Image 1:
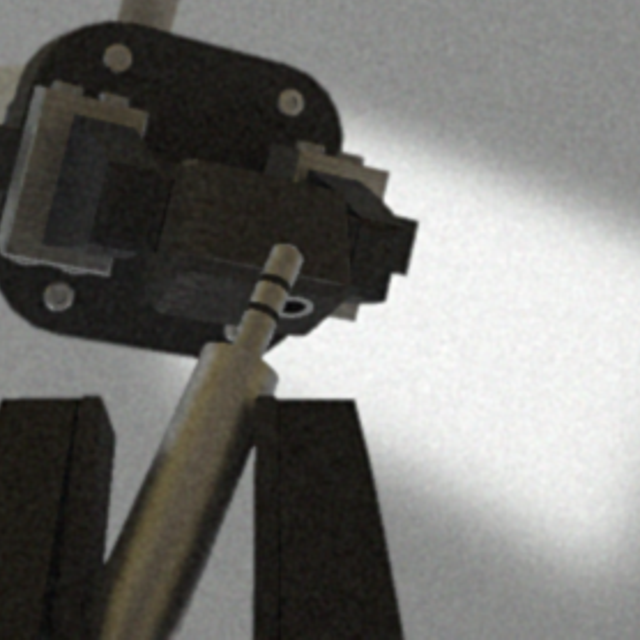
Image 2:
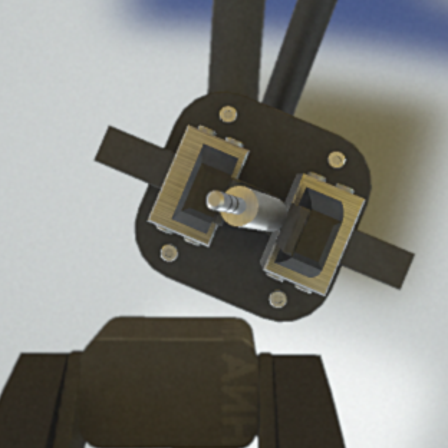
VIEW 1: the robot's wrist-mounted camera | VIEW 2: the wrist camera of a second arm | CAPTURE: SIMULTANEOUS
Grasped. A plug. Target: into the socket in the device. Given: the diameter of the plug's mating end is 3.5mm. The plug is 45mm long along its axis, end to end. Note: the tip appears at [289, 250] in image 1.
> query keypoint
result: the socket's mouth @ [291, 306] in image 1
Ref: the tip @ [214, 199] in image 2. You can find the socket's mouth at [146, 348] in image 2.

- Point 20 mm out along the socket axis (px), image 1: [293, 458]
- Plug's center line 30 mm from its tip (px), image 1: [173, 523]
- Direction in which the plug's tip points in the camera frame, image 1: [0.36, -0.72, 0.60]
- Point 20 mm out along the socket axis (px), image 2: [159, 321]
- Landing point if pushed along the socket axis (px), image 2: [213, 201]
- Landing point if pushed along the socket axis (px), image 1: [288, 195]

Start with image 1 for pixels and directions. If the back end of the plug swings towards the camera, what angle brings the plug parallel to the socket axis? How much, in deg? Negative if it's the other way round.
-2

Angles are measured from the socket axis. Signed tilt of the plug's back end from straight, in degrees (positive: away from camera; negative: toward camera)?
-2°

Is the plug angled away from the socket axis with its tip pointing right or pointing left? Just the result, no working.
Right

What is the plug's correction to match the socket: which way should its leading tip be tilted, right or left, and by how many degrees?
Left, 21 degrees

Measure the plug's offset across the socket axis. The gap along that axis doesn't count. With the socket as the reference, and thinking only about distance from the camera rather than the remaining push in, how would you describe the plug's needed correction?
Further from the camera

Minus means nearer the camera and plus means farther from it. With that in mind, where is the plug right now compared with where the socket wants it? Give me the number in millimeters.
-27.6 mm
